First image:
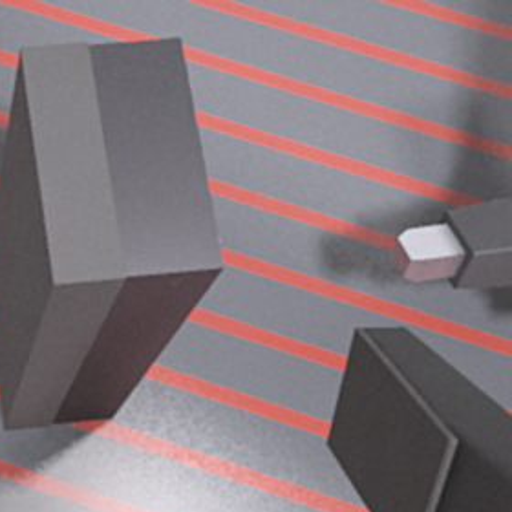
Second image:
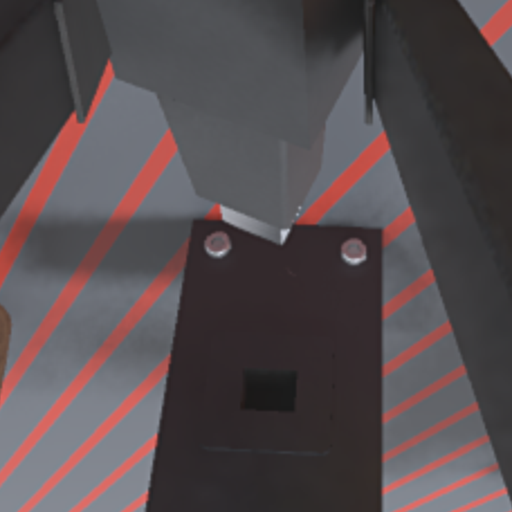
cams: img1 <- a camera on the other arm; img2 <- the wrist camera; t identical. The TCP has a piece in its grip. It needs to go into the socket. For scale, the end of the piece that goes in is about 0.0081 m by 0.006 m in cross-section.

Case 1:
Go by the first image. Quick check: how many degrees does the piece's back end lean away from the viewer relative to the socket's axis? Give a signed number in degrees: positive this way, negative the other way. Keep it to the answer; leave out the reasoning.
0

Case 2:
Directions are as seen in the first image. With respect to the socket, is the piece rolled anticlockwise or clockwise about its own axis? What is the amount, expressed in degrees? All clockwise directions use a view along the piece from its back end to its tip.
clockwise, 22°

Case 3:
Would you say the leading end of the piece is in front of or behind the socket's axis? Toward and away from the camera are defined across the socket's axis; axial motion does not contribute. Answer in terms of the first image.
behind

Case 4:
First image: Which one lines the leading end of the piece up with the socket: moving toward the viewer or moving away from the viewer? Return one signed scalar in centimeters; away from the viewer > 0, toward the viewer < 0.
-0.1

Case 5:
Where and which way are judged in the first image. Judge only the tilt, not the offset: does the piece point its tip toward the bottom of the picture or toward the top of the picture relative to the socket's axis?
down

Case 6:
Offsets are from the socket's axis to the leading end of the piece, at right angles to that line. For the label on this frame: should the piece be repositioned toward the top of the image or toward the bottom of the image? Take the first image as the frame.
Top
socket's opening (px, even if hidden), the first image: (136, 277)
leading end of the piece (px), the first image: (400, 257)
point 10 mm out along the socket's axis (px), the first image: (188, 272)
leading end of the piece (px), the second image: (264, 219)
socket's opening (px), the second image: (269, 389)
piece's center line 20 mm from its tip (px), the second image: (252, 128)
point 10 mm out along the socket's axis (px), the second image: (268, 365)
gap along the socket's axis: 5.2 cm
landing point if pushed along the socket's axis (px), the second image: (271, 380)
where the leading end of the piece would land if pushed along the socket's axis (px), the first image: (134, 281)

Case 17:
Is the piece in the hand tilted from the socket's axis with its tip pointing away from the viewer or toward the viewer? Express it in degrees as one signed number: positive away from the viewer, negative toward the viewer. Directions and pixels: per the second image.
+1
